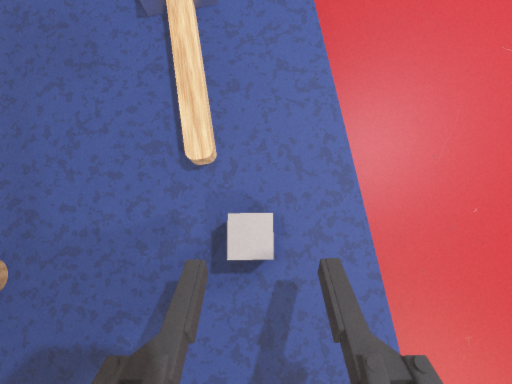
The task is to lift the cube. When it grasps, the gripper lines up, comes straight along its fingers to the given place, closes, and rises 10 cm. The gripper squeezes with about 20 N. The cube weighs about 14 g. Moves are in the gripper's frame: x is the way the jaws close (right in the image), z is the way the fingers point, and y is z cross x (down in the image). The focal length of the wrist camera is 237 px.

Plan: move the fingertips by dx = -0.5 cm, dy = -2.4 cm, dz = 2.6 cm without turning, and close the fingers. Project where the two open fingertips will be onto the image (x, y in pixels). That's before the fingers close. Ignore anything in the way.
(200, 196) and (305, 194)

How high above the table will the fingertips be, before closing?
3.3 cm

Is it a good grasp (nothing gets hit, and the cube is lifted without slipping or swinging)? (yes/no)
no
